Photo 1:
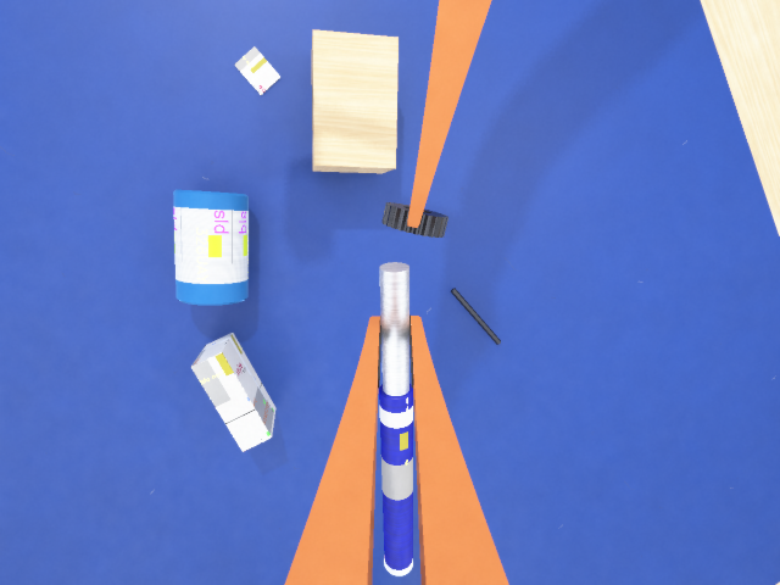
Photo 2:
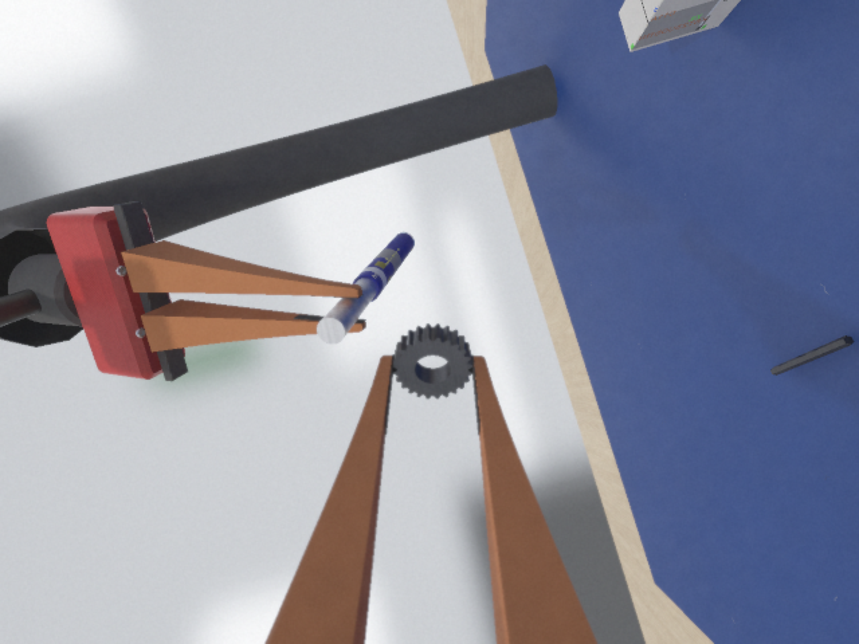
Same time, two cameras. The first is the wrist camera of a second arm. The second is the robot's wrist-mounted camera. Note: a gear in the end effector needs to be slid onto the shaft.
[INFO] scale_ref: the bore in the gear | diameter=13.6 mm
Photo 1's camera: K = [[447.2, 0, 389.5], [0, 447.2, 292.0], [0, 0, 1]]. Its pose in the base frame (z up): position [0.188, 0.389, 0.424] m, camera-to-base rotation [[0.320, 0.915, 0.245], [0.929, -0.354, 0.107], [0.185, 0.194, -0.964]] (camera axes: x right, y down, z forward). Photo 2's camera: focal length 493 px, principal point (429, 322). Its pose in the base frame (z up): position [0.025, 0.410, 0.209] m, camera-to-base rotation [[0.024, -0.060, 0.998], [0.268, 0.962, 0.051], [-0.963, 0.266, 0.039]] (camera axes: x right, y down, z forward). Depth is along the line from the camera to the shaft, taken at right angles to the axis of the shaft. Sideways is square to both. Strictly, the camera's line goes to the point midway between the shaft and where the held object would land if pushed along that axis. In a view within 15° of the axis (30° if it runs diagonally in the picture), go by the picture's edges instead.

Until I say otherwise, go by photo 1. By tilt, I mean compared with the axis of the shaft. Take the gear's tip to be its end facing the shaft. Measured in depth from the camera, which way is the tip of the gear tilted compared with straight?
Toward the camera

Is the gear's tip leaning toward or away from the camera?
It's leaning toward the camera.

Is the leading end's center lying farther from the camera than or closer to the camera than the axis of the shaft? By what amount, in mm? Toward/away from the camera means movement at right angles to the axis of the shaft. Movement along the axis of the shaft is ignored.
farther, 41.6 mm

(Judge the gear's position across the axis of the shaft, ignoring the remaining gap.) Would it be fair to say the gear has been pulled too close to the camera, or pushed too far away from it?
pushed

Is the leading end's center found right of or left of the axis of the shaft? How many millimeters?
right, 7.9 mm

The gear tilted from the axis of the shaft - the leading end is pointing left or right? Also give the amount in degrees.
left, 13 deg
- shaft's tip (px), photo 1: (394, 267)
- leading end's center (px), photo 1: (412, 229)
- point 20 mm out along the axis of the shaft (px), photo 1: (393, 216)
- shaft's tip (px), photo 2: (330, 331)
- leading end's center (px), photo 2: (432, 354)
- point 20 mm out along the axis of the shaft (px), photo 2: (313, 352)
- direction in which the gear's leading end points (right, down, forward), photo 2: [0.01, -0.57, 0.82]
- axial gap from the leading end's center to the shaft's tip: 4.1 mm
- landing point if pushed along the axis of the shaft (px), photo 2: (434, 350)
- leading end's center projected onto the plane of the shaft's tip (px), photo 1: (412, 237)
